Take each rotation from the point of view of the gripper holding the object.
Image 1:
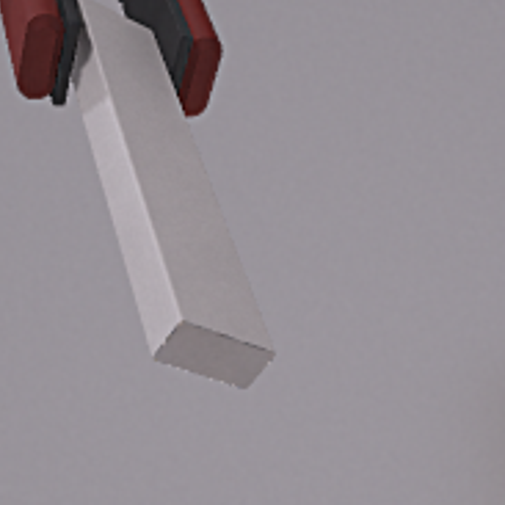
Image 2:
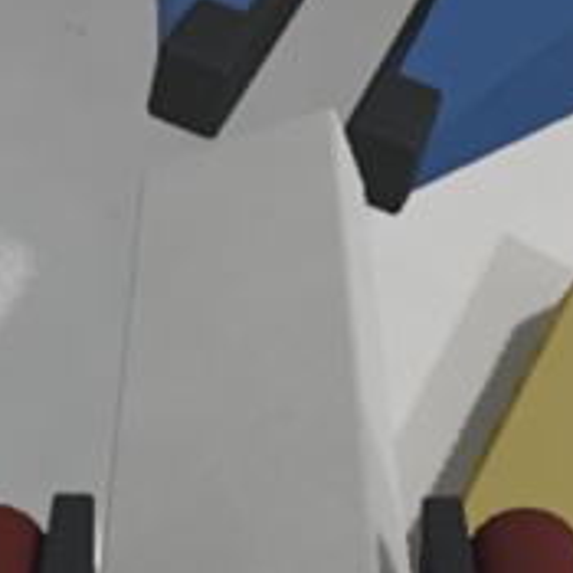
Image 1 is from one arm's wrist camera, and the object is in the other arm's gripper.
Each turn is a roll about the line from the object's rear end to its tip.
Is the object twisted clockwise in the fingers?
no

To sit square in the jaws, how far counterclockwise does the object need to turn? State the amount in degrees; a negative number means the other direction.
-20
